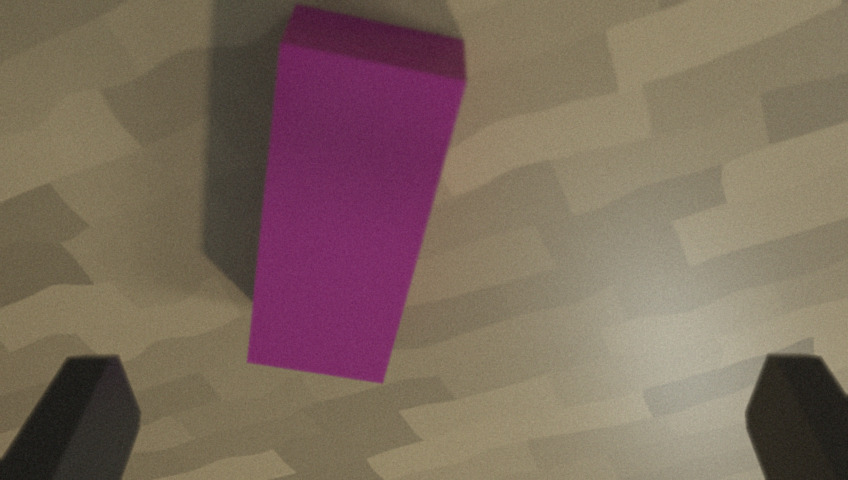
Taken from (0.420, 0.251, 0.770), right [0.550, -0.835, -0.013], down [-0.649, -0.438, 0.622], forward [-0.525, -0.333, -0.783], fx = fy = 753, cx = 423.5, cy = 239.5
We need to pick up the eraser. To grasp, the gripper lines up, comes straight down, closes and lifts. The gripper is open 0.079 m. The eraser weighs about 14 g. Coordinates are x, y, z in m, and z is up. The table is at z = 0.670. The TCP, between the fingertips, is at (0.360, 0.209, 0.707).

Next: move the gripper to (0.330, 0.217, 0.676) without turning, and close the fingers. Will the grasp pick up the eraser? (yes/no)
yes
